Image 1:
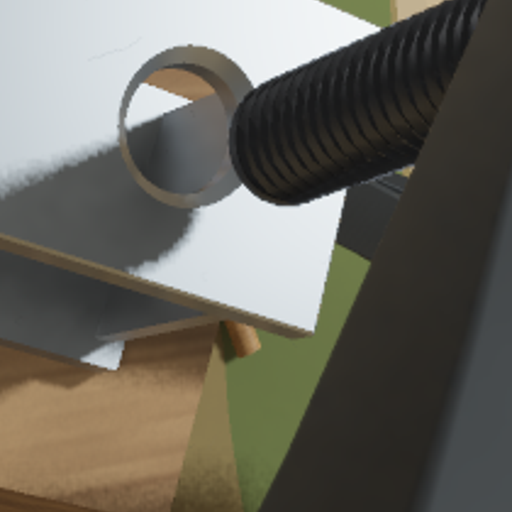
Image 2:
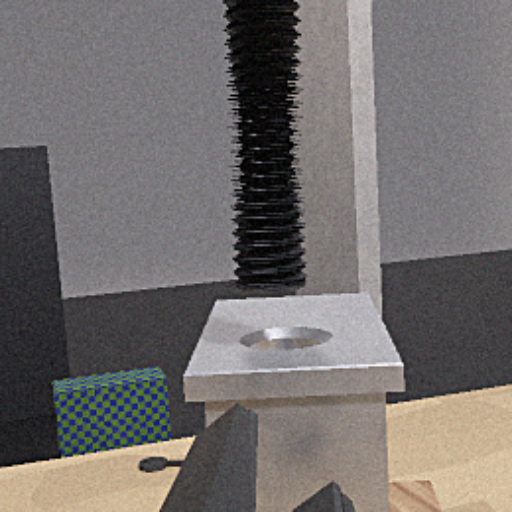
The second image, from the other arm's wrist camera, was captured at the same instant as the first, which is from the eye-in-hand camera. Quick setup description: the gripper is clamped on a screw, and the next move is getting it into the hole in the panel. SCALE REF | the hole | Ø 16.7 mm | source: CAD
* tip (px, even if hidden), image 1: (281, 142)
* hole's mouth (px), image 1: (192, 124)
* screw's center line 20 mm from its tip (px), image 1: (368, 108)
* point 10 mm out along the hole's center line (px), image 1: (230, 110)
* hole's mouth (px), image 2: (285, 337)
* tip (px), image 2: (270, 287)
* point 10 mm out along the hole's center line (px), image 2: (283, 293)
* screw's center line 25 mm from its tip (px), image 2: (266, 168)
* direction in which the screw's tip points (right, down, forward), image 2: [0.03, 0.99, 0.15]
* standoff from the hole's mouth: 13 mm
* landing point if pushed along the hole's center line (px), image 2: (273, 345)
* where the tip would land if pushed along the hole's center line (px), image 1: (231, 159)
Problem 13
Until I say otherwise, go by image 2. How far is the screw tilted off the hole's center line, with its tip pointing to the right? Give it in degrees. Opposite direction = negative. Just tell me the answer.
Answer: -2
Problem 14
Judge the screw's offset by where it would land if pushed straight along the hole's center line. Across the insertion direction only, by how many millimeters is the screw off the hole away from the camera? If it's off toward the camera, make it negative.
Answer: -7 mm
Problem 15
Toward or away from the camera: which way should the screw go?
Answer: Away from the camera
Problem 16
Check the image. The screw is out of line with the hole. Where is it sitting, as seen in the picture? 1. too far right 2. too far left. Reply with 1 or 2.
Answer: 2
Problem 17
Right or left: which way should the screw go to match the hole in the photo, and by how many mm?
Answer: Right, 3 mm
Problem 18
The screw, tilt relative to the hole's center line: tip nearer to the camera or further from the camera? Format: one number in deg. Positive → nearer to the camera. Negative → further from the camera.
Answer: 1
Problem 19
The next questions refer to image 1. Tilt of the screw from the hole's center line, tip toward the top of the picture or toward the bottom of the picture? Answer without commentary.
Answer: down
